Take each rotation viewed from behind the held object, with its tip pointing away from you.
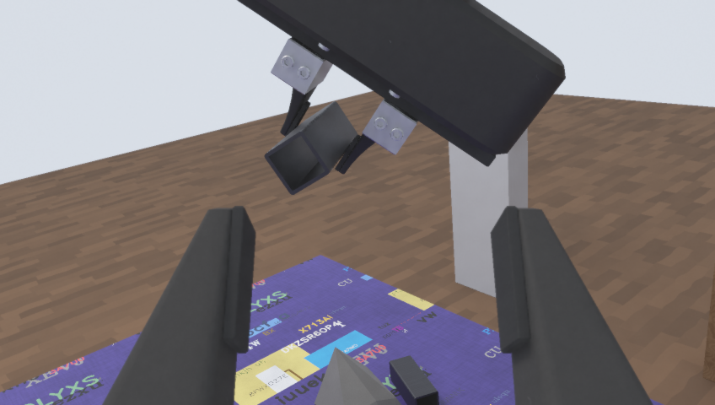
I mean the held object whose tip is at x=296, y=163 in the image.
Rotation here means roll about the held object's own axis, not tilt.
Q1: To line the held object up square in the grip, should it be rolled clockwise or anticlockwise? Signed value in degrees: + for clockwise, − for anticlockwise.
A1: +24
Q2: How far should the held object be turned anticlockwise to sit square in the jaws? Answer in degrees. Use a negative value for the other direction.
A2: -24
